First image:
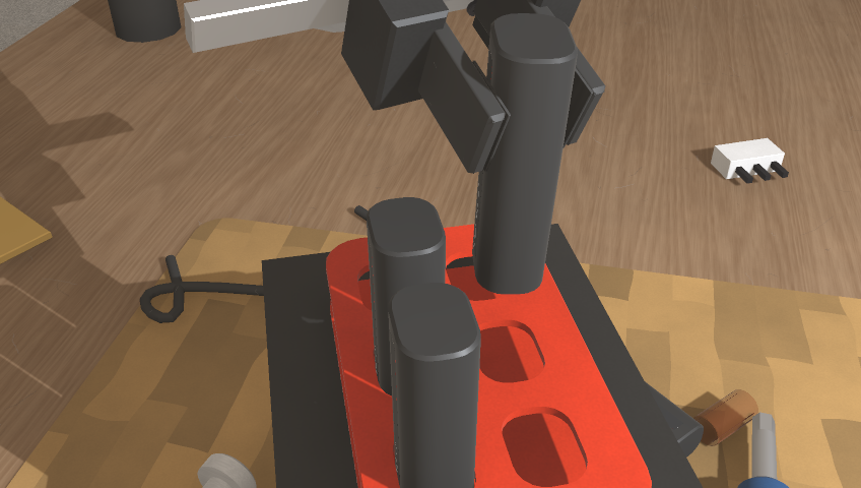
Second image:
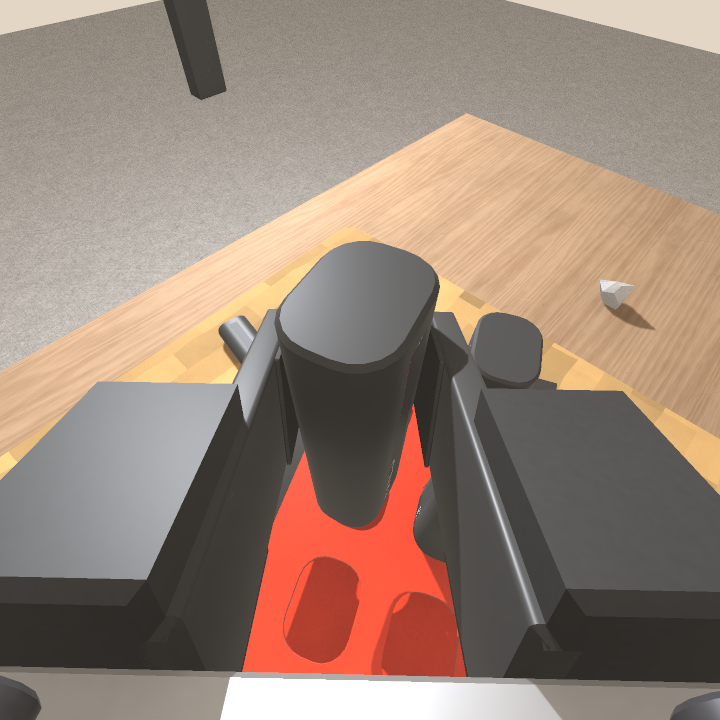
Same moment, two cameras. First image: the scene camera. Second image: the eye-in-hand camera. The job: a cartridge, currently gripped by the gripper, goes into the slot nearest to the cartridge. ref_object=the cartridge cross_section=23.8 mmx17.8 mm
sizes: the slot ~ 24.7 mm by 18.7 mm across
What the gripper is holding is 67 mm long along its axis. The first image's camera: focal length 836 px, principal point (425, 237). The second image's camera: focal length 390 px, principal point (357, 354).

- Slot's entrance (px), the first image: (506, 349)
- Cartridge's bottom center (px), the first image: (506, 266)
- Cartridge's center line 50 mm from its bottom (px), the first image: (525, 102)
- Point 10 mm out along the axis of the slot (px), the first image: (508, 323)
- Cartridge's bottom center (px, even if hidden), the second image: (357, 479)
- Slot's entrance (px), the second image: (361, 489)
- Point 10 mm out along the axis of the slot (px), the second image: (362, 479)
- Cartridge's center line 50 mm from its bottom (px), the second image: (359, 369)
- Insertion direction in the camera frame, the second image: [-0.02, 0.58, 0.82]
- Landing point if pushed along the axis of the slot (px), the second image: (356, 505)
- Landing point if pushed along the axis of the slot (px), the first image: (501, 336)
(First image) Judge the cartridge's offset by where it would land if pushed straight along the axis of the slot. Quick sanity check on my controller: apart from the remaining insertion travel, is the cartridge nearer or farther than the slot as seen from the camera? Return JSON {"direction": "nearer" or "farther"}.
{"direction": "farther"}
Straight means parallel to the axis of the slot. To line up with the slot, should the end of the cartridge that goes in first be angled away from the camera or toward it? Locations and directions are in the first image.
toward
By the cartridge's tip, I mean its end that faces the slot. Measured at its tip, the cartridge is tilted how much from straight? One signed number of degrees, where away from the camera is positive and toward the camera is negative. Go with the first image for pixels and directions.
+1.8°
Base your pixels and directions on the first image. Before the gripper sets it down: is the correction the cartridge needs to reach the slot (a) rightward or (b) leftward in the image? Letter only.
a
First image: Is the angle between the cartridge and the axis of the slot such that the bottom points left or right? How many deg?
Left, 2.2 degrees
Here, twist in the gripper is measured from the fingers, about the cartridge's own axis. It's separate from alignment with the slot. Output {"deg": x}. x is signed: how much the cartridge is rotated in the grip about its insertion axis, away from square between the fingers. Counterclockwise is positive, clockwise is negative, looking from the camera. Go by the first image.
{"deg": -26.2}
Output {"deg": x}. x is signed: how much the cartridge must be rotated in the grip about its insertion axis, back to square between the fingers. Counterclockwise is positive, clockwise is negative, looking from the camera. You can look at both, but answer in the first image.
{"deg": 26.2}
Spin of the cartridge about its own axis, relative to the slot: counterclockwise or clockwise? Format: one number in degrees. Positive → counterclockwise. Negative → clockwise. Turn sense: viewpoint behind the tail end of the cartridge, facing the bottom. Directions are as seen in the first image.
-8.6
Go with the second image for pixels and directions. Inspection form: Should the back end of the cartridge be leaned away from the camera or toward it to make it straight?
The back end should be leaned 2.7° toward the camera.
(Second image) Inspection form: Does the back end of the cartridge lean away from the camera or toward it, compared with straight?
The back end leans 2.7° away from the camera.
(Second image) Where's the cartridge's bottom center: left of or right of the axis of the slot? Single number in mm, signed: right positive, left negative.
-1
